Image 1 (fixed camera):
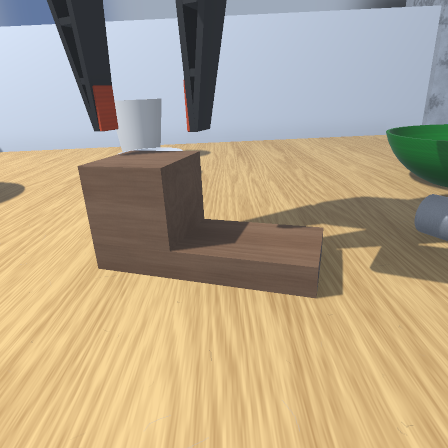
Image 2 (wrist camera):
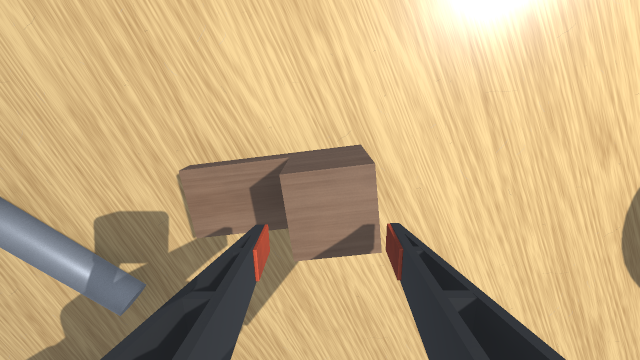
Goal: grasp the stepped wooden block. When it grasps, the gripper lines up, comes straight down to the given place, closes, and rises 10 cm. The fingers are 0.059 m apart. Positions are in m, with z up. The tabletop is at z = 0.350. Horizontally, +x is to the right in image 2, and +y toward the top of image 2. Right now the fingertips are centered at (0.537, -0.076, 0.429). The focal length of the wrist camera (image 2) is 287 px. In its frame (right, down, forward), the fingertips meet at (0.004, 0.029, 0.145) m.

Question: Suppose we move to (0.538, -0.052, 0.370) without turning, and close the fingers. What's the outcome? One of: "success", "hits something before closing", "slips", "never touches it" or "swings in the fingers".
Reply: success

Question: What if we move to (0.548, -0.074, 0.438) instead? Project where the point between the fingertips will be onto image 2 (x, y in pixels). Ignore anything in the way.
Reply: (350, 242)

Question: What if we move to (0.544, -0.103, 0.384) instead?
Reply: (335, 243)

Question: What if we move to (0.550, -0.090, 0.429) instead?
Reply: (352, 262)
